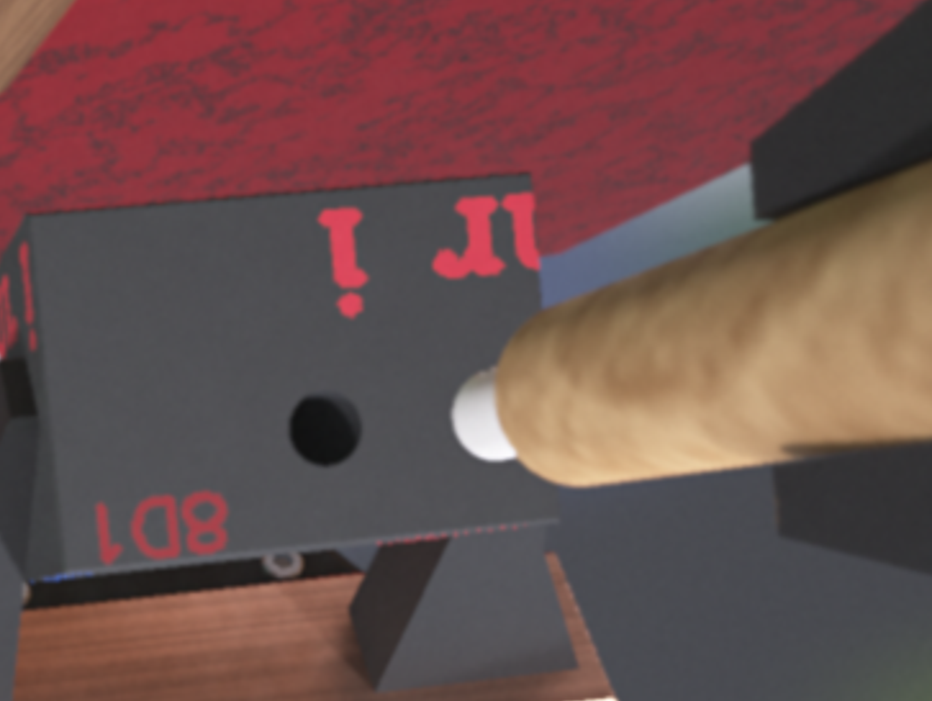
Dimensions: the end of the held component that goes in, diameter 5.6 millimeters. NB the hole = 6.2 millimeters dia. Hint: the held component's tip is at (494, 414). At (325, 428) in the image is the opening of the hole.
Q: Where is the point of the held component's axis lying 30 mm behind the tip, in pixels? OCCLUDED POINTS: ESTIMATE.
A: (796, 339)
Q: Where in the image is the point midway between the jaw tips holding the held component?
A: (815, 342)
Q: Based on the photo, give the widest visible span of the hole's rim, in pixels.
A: 76 px
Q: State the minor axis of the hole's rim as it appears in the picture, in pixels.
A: 73 px
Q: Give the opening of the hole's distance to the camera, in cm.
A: 12.8 cm
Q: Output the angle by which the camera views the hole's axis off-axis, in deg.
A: 21°
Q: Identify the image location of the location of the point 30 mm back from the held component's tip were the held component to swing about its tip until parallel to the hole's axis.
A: (807, 321)
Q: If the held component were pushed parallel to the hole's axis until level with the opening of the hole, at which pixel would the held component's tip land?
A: (340, 460)
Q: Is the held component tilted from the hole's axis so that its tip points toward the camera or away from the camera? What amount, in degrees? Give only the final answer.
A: away, 1°
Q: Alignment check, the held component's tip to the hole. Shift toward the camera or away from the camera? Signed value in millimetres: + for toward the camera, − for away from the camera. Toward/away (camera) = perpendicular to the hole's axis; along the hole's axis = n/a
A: 0.4
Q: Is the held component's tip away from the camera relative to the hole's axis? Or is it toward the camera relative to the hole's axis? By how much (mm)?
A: away, 0.4 mm
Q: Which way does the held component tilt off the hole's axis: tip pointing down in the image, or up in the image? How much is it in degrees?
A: up, 1°
